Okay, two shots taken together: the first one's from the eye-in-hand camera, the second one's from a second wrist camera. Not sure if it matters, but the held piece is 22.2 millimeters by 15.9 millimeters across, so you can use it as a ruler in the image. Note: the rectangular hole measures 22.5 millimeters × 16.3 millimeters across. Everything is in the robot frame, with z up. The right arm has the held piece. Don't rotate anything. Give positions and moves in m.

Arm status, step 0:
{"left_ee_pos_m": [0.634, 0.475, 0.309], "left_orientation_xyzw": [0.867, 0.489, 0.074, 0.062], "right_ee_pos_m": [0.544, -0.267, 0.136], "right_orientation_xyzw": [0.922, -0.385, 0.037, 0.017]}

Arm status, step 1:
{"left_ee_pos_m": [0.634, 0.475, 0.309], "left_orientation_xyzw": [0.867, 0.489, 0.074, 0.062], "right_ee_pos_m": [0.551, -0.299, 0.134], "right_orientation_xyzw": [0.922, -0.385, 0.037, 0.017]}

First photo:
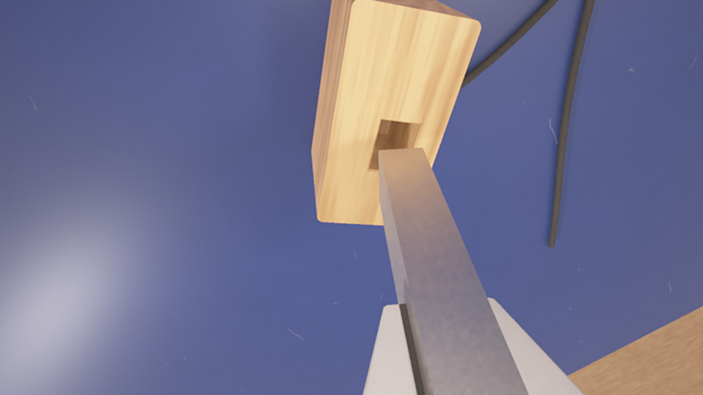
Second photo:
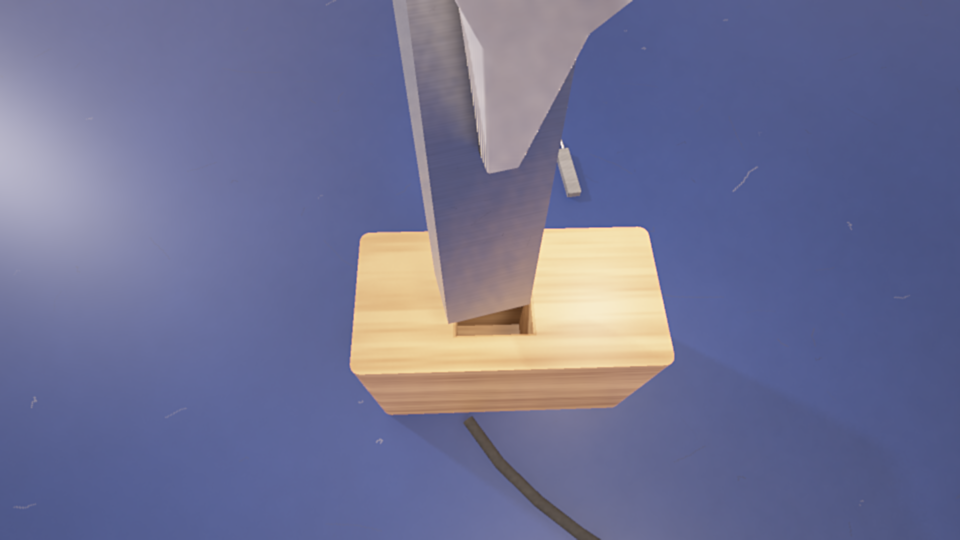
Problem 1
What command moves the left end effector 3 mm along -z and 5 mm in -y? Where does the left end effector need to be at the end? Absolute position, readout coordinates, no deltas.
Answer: [0.634, 0.470, 0.306]
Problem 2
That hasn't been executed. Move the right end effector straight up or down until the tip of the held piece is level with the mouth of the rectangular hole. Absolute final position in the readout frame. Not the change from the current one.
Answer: [0.551, -0.299, 0.121]
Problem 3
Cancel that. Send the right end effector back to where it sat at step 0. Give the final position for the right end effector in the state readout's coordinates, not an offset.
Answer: [0.544, -0.267, 0.136]
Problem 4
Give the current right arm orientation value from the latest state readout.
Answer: [0.922, -0.385, 0.037, 0.017]
